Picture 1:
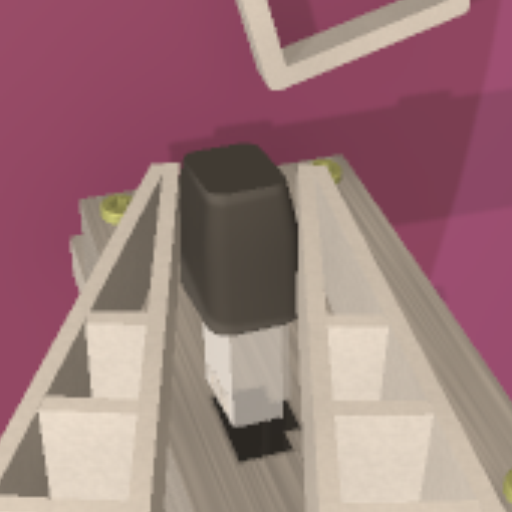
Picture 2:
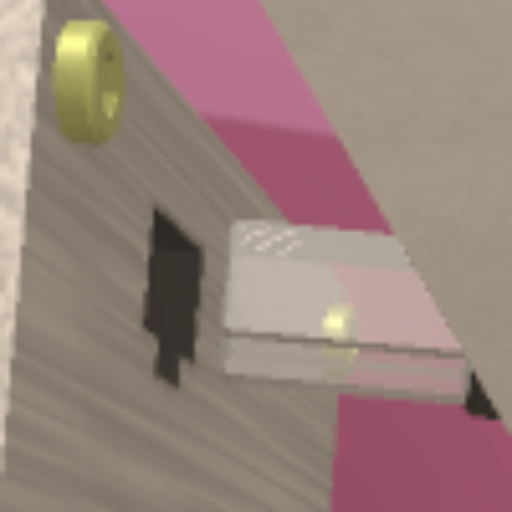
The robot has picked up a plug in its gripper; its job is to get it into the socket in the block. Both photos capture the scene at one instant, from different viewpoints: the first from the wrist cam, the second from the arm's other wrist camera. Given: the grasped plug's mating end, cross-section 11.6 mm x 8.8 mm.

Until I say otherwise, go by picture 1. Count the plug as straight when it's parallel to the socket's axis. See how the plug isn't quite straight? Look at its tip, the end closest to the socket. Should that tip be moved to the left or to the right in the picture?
Left
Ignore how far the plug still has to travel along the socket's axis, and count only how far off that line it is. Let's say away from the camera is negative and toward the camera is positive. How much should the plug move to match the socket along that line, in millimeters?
+2 mm
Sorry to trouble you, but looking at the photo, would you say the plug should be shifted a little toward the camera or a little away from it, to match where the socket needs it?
toward
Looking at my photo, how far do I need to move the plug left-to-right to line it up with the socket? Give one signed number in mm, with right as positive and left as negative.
+1 mm
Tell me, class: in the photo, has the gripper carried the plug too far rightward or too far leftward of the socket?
It has carried it too far leftward.
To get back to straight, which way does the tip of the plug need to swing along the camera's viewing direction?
Away from the camera
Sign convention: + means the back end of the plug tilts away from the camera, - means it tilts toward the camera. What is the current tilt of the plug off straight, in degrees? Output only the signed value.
+9.7
